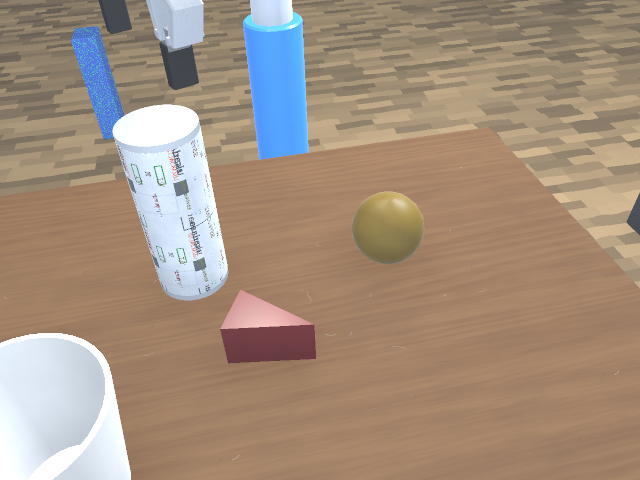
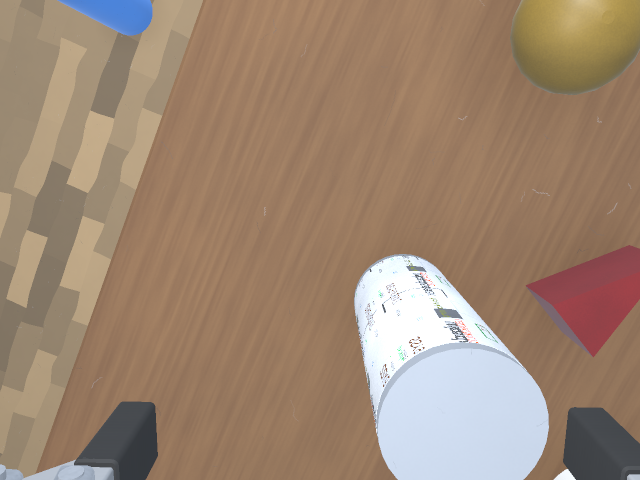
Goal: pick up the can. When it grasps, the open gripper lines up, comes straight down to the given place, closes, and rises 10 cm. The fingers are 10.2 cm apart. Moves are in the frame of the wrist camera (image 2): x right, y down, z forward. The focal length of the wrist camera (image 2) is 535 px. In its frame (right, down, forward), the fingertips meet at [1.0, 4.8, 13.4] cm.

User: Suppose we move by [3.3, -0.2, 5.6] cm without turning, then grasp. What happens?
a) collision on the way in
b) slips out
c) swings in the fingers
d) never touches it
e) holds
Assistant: e

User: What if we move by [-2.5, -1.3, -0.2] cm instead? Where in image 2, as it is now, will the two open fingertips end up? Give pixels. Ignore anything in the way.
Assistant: [51, 380] and [465, 385]

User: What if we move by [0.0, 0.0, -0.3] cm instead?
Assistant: [153, 435] and [570, 441]

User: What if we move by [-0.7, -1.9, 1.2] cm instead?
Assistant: [144, 346] and [518, 351]

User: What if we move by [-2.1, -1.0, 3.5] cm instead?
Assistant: [123, 359] and [445, 363]
